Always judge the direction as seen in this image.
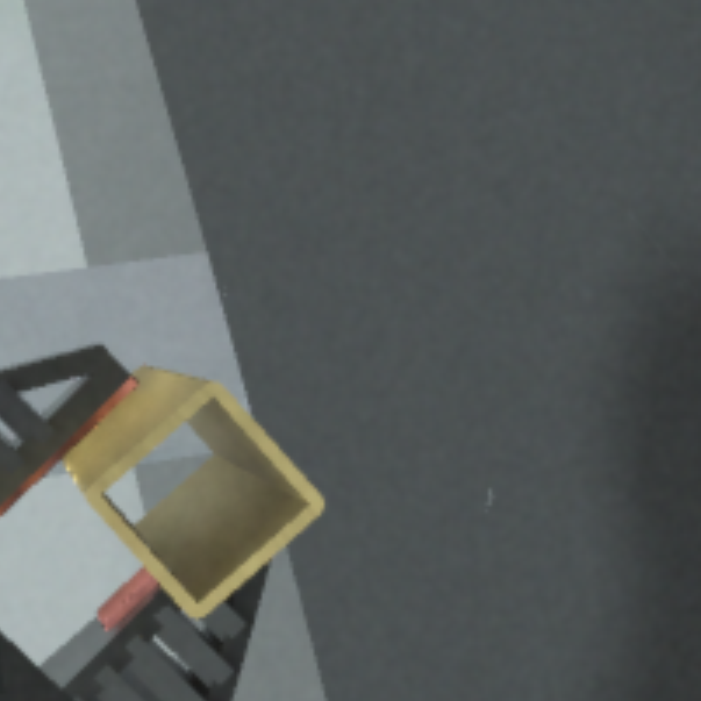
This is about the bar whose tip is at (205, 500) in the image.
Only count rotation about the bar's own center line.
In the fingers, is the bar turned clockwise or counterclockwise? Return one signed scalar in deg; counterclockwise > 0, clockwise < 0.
-3
